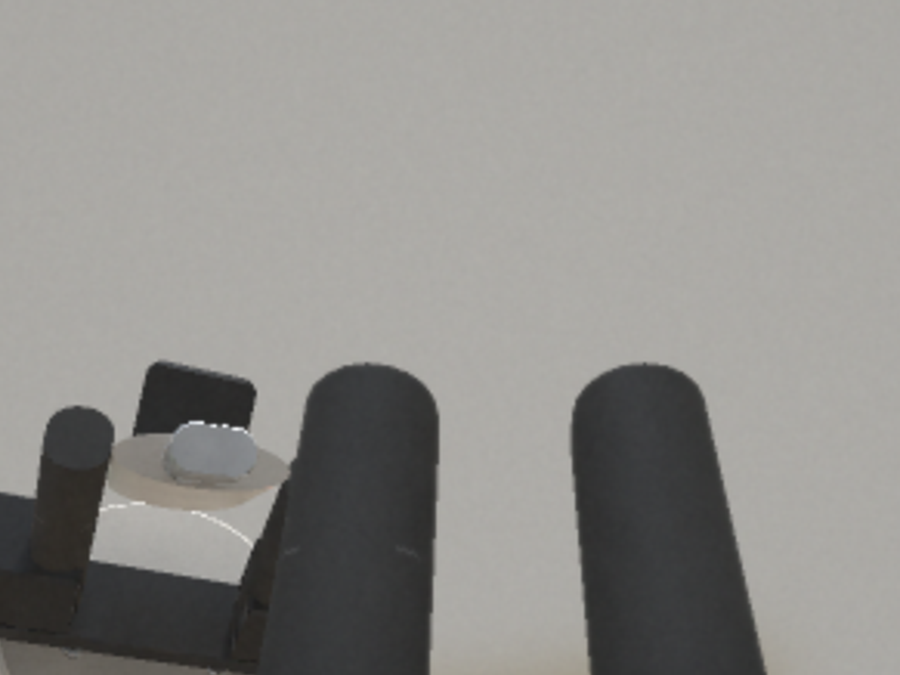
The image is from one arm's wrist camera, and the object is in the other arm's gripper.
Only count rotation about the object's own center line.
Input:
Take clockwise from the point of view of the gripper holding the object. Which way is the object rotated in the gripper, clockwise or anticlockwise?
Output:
clockwise
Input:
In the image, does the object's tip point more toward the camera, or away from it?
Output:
toward
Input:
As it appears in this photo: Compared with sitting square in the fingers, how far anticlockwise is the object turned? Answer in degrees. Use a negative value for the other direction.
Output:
4.1
